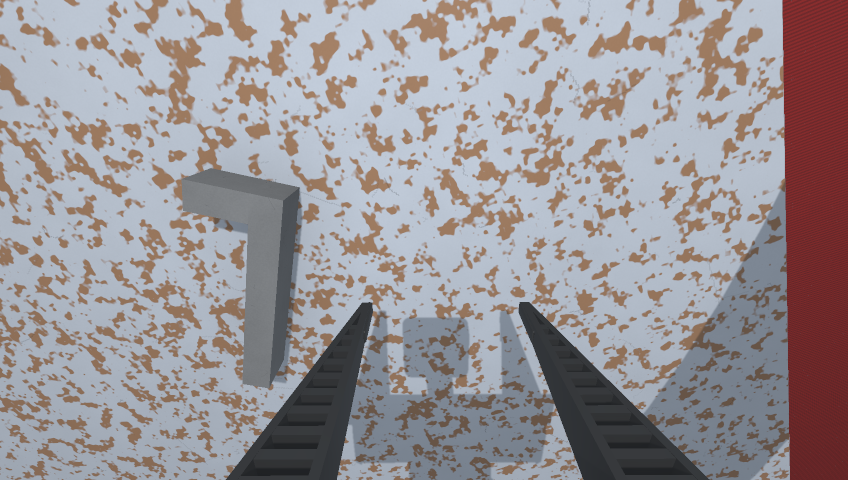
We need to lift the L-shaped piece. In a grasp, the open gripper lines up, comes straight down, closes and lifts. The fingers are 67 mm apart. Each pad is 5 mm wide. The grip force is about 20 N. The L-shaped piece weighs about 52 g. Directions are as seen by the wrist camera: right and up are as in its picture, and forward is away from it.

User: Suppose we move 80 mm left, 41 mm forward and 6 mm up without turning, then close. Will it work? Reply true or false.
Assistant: true

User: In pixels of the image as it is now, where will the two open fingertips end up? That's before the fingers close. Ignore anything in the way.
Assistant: [244, 283] and [360, 283]

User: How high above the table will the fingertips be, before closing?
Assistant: 7 mm
